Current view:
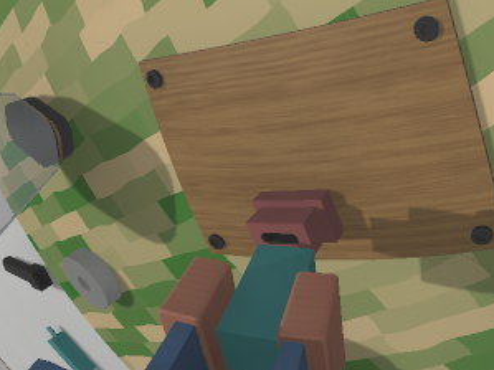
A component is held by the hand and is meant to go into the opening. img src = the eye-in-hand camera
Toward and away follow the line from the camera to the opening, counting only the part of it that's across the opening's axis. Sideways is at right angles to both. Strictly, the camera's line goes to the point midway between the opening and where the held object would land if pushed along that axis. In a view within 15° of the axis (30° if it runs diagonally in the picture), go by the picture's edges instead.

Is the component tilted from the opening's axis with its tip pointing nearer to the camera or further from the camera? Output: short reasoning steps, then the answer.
If it were straight, the component would be seen about 47° from end-on
It's seen about 38° from end-on
Its rear end leans 47 - 38 = 9° nearer to the camera, so its tip points further from the camera
Final answer: further
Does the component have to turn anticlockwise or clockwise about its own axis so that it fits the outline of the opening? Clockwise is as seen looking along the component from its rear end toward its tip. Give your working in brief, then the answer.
Across its tip, its midline runs from (277, 247) to (311, 250)
Matched to the opening, that would run from (278, 251) to (310, 247)
So it's rolled about 15° clockwise
Final answer: anticlockwise
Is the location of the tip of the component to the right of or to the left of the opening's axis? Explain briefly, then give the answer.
Tip at (294, 249), opening at (279, 238)
Gap along the axis ≈ 2.9 mm
Pushed straight in, it lands at (299, 242)
Its miss has a component of 18.1 px to the right
Scale that way ≈ 4.23 px/mm
Offset = 18.1 / 4.23 = 4.3 mm
Final answer: right
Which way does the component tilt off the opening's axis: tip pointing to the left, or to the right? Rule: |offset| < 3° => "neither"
left
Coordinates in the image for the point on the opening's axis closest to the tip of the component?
(274, 245)
